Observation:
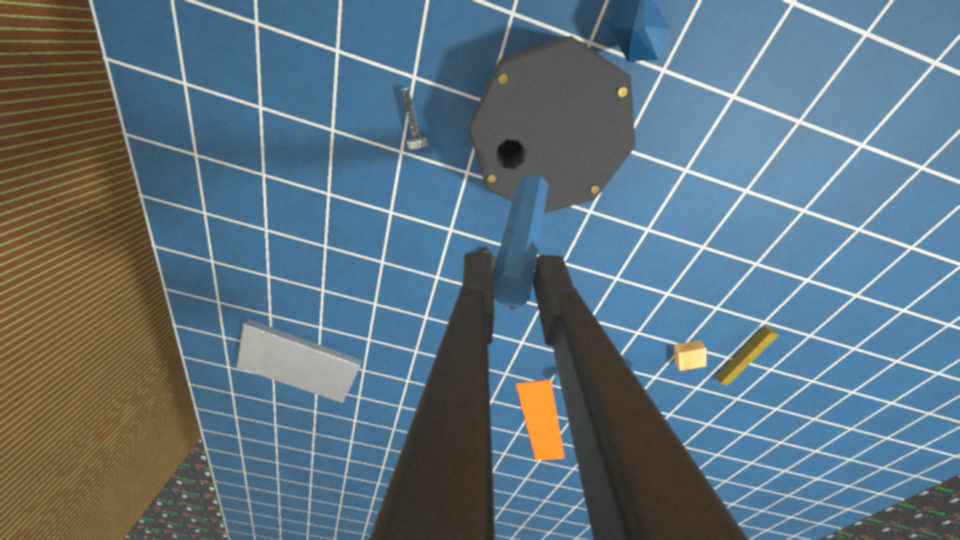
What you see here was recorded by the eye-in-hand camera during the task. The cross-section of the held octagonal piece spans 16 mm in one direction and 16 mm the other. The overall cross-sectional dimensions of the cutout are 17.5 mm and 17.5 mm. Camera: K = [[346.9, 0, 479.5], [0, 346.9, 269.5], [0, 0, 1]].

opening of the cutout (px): (510, 154)
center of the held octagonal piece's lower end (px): (532, 188)
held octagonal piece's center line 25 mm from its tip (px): (526, 214)
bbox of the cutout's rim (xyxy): [496, 139, 525, 169]
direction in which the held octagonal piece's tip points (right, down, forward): [0.22, -0.68, 0.70]
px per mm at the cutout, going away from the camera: 1.6
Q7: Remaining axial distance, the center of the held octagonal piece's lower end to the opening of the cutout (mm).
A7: Unclear when looking along the axis: about 24 to 47 mm. A look from the side would settle it.
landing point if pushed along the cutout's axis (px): (528, 167)
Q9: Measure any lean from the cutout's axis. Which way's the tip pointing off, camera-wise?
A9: Toward the camera.
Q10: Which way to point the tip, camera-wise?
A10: Away from the camera.
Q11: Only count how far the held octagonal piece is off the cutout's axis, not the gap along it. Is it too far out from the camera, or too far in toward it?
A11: Too far out from the camera, 10.1 mm.
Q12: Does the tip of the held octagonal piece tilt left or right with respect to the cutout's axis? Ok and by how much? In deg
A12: right, 12°
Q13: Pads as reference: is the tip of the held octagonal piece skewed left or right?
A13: right
